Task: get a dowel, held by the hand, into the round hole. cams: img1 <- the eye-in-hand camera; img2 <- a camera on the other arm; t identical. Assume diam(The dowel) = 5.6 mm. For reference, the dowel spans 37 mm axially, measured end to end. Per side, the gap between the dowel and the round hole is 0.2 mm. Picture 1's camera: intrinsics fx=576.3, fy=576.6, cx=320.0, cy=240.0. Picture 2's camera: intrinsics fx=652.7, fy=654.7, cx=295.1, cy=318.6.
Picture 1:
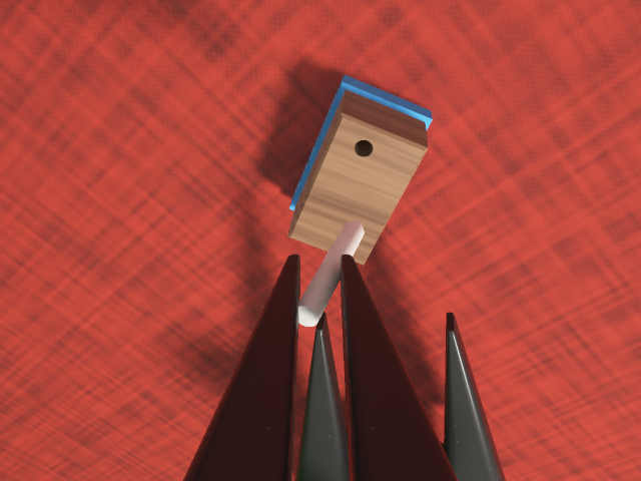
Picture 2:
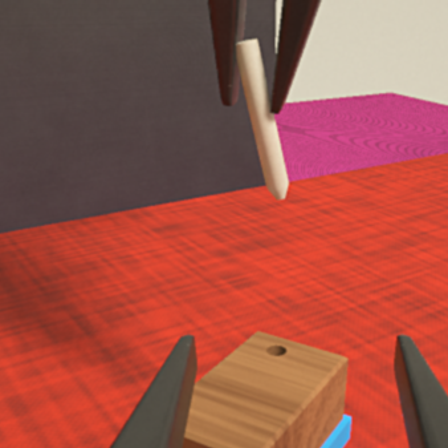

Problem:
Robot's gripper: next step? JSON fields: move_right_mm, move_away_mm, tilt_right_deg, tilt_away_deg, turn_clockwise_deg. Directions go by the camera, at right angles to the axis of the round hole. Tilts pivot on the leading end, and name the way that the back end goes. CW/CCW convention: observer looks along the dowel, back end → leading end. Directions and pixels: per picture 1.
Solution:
{"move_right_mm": -0.1, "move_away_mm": 0.0, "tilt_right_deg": 14, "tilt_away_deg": -1, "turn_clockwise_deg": 0}
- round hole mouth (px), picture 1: (363,148)
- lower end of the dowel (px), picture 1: (357,223)
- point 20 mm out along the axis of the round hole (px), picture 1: (360,178)
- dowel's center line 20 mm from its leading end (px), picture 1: (332,268)
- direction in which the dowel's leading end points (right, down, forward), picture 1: [0.34, -0.54, 0.77]
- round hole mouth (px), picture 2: (276,350)
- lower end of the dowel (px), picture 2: (280,198)
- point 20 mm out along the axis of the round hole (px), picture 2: (278,287)
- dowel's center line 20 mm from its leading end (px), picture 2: (262,118)
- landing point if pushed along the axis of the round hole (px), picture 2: (276,350)
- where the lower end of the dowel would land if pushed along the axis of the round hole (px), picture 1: (364,148)

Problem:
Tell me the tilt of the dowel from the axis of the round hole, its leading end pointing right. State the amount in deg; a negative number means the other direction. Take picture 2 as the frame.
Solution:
14

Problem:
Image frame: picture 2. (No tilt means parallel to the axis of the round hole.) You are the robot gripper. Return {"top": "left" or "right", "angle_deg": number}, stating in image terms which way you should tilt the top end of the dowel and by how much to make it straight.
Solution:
{"top": "right", "angle_deg": 14}
